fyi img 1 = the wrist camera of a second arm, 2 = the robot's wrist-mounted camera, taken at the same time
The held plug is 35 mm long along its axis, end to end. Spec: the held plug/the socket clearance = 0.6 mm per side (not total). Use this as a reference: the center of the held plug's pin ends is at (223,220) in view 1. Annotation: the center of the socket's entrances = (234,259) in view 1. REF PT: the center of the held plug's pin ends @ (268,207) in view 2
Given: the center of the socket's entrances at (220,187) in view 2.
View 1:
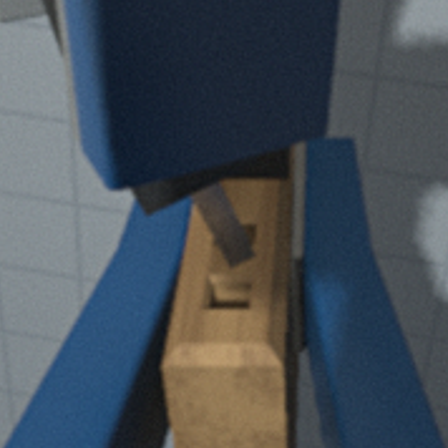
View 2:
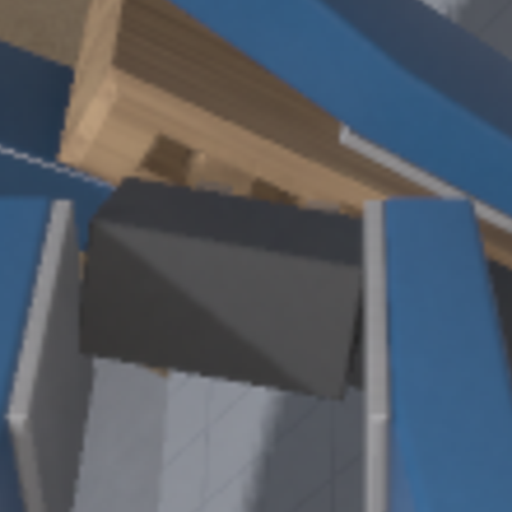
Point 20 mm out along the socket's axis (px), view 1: (224,123)
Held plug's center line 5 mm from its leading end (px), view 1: (211,196)
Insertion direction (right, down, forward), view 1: [0.00, 0.82, 0.57]
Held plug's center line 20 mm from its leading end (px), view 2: (241,262)
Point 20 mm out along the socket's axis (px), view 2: (214,298)
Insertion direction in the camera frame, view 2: [-0.03, -0.61, 0.79]
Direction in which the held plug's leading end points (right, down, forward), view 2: [0.08, -0.31, 0.95]
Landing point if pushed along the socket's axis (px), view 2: (268,194)
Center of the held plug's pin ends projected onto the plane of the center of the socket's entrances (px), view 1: (224,235)
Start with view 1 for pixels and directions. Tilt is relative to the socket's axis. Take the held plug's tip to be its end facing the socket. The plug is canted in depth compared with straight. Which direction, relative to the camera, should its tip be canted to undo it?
Toward the camera
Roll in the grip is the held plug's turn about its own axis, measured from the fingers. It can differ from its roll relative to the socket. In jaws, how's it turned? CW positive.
+9°
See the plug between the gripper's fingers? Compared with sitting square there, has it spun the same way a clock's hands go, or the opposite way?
It has spun the same way as a clock's hands, by 9°.
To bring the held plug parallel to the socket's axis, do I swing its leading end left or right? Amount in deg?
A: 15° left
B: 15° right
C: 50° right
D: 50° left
A
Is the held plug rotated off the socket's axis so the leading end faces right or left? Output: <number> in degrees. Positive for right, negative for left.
+15
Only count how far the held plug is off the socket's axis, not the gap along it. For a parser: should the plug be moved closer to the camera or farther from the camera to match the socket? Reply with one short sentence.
It should be moved closer to the camera.
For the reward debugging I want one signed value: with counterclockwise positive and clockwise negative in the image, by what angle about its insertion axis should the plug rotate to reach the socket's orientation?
-22°
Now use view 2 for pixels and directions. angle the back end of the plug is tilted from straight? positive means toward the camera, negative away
+19°
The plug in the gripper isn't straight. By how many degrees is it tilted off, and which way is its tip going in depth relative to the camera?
19°, tip away from the camera
